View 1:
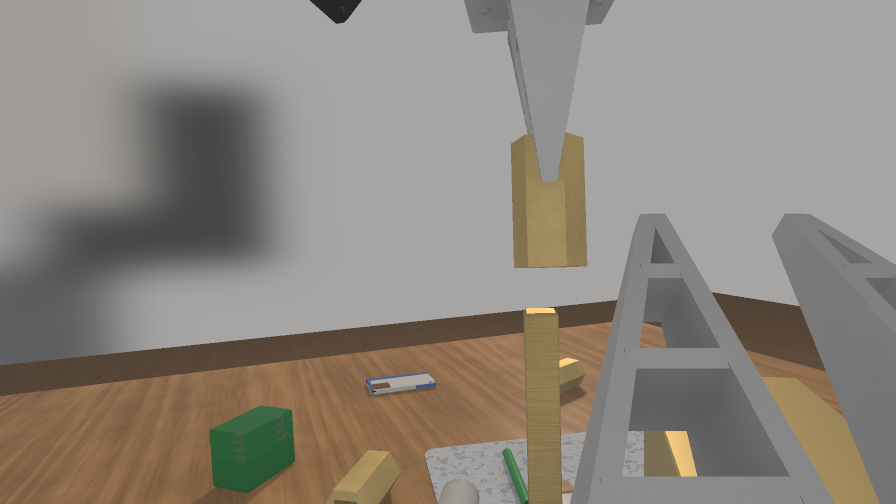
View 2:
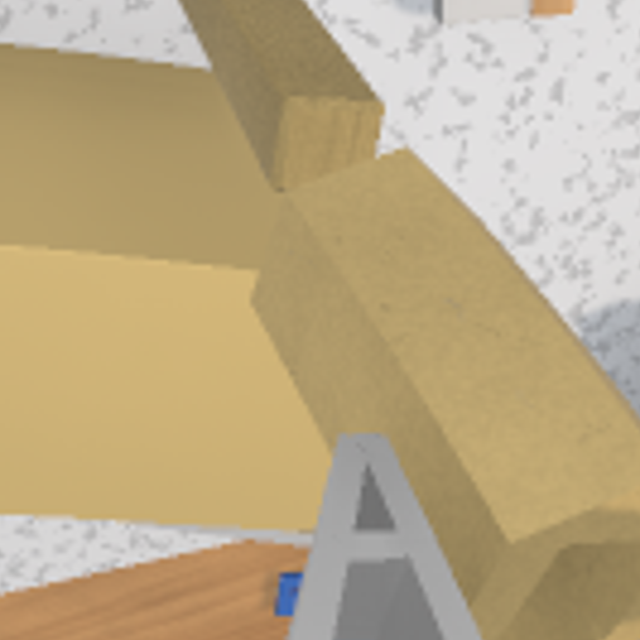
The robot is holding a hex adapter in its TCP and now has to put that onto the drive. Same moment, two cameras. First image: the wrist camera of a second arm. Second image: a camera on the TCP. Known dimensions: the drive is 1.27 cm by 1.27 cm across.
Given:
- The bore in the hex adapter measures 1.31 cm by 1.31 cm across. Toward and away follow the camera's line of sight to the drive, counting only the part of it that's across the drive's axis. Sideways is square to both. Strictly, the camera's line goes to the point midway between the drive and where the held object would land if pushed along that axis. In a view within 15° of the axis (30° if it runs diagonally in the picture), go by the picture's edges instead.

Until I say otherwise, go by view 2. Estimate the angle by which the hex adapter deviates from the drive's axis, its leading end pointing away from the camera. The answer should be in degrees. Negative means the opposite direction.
-4
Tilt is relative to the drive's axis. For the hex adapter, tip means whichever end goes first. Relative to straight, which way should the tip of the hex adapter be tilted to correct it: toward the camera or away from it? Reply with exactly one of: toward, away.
away
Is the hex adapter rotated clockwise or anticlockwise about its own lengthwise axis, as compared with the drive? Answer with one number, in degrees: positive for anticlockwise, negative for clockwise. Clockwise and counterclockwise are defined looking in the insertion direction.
-8
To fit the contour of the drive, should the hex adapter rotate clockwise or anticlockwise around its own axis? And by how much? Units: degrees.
8° anticlockwise
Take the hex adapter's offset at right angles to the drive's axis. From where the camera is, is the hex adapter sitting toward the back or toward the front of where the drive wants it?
back
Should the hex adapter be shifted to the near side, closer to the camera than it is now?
Yes
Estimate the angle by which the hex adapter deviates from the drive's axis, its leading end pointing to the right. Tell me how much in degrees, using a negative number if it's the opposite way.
-5
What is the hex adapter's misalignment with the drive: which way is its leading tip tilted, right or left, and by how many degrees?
Left, 5 degrees
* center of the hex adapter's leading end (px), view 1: (550, 267)
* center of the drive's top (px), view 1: (540, 310)
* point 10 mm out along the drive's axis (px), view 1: (539, 284)
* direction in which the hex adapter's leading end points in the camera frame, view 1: [0.02, 1.00, -0.03]
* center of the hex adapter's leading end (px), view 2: (364, 255)
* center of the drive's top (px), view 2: (329, 150)
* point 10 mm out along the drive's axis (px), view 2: (354, 192)
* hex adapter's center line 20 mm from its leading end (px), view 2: (444, 371)
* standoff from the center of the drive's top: 16.5 mm
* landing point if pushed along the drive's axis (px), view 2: (324, 180)
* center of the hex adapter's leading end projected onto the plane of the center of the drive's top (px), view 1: (551, 310)
